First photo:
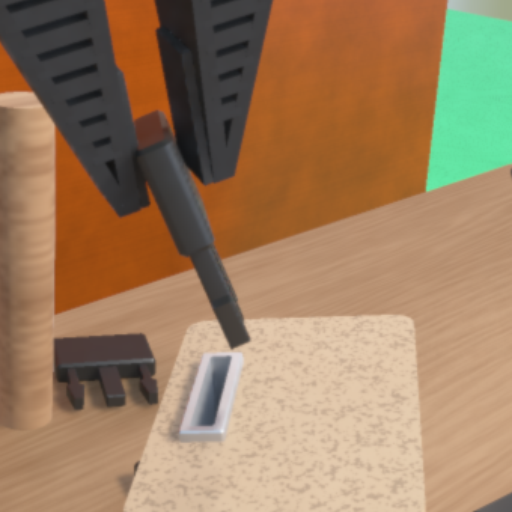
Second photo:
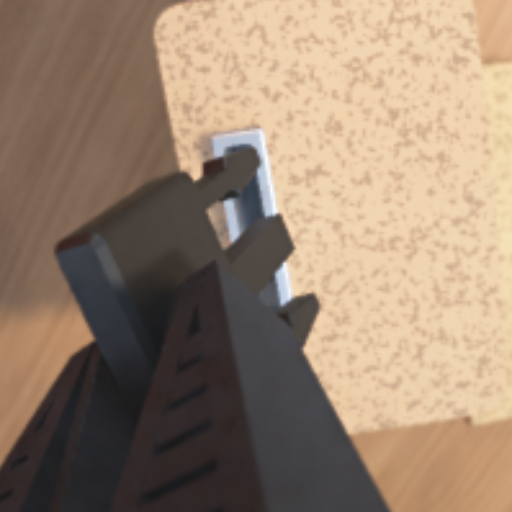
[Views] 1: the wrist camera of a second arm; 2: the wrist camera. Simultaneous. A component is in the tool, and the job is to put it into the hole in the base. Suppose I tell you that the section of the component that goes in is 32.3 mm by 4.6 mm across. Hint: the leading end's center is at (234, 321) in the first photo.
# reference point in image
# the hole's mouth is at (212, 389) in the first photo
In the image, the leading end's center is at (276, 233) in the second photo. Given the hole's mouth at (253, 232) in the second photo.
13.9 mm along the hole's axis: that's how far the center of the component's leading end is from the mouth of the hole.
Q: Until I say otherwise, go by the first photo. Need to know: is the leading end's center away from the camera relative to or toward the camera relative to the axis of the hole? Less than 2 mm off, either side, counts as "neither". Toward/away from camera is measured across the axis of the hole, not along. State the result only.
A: away
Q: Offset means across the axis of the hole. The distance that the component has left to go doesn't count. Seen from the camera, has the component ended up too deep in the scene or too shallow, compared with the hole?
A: Too deep
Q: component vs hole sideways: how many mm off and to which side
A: 6.1 mm, right
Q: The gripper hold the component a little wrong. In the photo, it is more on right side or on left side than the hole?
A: Right side
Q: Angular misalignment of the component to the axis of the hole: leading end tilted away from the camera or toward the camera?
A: toward
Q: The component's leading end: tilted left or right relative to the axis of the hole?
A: right
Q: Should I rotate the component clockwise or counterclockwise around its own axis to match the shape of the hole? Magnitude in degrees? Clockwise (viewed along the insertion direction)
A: 13° clockwise
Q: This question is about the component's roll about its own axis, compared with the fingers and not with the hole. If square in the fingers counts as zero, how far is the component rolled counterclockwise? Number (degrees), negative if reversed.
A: -16
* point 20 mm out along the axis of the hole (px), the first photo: (203, 304)
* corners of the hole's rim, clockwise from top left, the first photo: (210, 356), (232, 355), (214, 426), (189, 426)
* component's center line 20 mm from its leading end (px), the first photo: (198, 240)
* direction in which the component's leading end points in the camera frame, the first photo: [0.38, 0.88, 0.29]
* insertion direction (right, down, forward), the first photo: [0.08, 0.94, 0.34]
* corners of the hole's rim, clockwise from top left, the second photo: (223, 147), (251, 142), (282, 312), (255, 315)
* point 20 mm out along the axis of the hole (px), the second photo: (245, 276)
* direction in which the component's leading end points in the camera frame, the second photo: [0.32, -0.27, 0.91]
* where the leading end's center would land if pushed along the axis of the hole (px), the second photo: (279, 206)
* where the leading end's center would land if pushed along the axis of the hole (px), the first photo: (239, 379)
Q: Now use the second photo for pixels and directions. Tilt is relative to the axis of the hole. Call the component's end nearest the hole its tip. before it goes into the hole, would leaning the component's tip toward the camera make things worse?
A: yes
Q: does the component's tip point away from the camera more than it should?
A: no
